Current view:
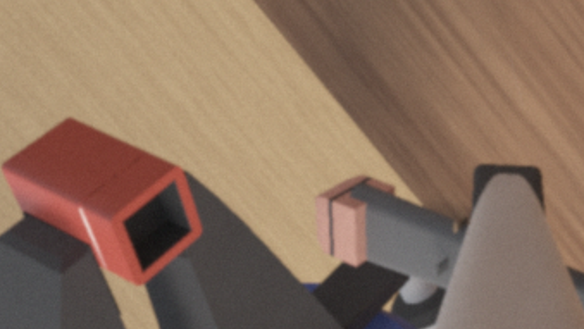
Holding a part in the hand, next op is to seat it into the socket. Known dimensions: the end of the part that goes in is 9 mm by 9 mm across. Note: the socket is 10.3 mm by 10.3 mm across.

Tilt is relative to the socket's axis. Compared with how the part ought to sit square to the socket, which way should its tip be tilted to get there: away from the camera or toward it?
Toward it

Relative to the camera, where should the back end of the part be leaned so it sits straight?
Away from the camera

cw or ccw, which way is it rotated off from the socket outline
cw

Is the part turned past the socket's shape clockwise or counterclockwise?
clockwise

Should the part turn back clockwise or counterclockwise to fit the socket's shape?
counterclockwise

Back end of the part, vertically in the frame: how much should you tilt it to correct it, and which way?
2.1°, down

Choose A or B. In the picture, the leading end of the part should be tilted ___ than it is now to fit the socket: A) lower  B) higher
B

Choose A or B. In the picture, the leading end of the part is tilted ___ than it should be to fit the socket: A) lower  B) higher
A

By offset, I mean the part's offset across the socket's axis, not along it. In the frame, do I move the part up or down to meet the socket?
down

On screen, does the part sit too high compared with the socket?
Yes

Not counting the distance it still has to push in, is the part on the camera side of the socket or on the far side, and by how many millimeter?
On the far side, 4.9 mm.

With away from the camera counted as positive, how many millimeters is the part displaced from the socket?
4.9 mm

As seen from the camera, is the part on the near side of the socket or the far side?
far
